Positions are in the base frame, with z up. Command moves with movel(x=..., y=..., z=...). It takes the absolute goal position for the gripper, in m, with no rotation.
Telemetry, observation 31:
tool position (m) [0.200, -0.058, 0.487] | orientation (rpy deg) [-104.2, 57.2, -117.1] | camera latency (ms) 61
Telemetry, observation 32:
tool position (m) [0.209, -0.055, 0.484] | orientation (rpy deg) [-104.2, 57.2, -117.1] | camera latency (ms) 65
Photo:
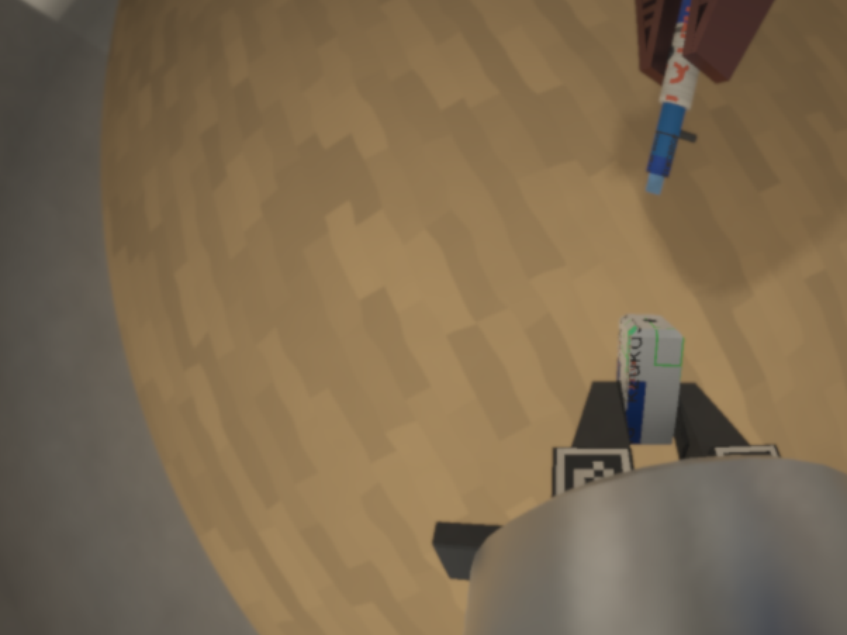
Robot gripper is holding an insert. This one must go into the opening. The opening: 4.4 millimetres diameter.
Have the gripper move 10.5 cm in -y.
movel(x=0.209, y=-0.160, z=0.484)

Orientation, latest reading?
[-104.2, 57.2, -117.1]
